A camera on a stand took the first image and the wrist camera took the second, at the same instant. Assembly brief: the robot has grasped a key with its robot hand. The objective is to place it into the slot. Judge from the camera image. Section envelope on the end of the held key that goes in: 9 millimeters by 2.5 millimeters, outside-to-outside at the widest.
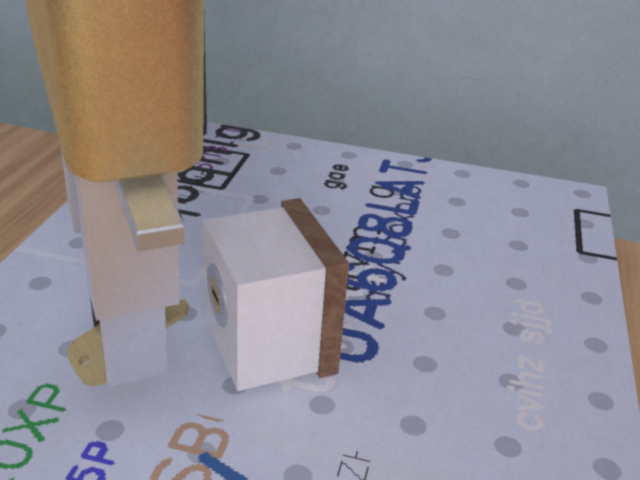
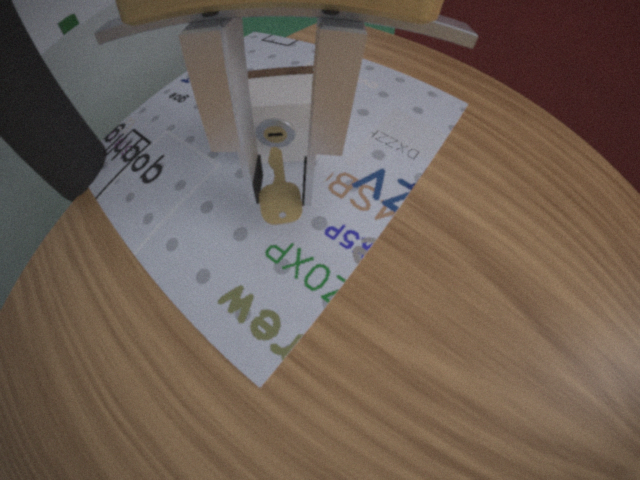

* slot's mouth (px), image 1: [215, 295]
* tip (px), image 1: [187, 302]
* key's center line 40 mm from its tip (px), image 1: [92, 358]
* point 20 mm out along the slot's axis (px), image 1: [164, 305]
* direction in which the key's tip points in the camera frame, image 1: [0.82, -0.49, 0.29]
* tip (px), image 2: [273, 147]
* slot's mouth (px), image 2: [275, 134]
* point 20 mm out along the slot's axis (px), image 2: [271, 157]
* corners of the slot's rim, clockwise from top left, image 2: [267, 133], [282, 132], [283, 136], [268, 136]
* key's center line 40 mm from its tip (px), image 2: [281, 210]
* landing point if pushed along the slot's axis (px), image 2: [275, 135]
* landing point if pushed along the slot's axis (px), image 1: [215, 297]

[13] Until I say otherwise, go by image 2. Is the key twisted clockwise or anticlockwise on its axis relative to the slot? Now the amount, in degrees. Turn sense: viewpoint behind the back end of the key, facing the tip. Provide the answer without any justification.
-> clockwise, 6.8°

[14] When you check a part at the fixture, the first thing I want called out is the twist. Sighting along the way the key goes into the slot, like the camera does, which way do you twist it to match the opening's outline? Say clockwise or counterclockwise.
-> counterclockwise

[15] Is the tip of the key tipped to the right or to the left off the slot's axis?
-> left

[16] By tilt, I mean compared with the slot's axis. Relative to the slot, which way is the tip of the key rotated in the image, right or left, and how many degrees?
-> Left, 14.0 degrees

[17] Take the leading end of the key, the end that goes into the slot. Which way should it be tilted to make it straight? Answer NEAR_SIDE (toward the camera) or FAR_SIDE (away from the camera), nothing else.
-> FAR_SIDE

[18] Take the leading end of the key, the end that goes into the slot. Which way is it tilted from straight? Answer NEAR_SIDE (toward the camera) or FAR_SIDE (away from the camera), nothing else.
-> NEAR_SIDE

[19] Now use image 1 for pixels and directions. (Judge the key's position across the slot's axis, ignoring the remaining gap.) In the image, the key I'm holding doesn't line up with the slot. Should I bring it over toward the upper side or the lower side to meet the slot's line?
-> upper

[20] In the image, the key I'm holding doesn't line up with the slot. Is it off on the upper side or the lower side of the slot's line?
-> lower
